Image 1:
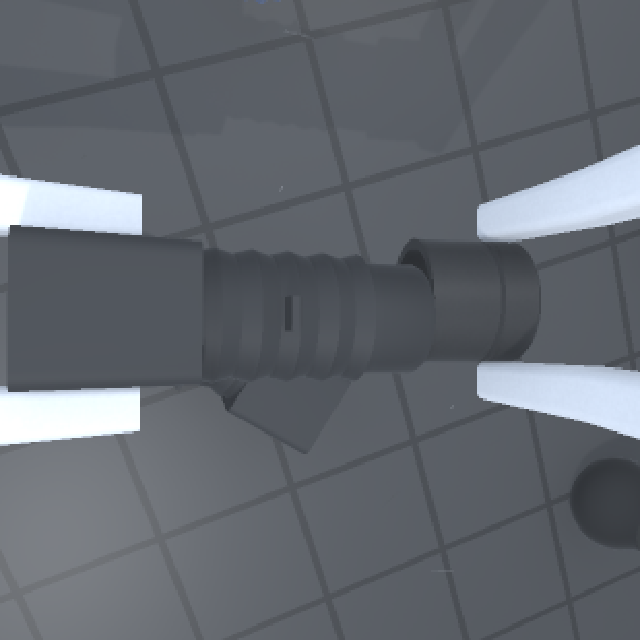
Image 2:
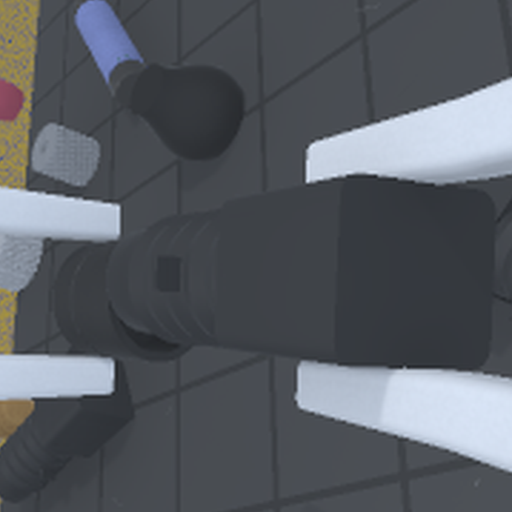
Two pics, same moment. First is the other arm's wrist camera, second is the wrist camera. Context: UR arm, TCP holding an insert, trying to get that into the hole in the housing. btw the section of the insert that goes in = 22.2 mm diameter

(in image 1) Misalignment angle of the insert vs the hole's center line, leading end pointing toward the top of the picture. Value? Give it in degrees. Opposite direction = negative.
-1
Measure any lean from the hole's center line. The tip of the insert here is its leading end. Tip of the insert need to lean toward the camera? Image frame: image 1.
Yes
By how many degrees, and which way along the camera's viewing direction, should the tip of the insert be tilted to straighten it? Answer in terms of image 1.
5° toward the camera
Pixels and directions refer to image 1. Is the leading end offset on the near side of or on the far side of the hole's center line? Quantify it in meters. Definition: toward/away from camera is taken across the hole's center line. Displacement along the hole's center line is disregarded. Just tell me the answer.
near side, 0.0039 m
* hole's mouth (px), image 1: (411, 301)
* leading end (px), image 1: (412, 319)
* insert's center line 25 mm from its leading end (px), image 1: (296, 316)
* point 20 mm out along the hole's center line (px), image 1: (319, 299)
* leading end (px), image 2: (150, 279)
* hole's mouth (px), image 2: (161, 299)
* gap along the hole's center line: 0.0010 m
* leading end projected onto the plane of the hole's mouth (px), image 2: (147, 279)
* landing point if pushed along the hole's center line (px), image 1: (417, 319)
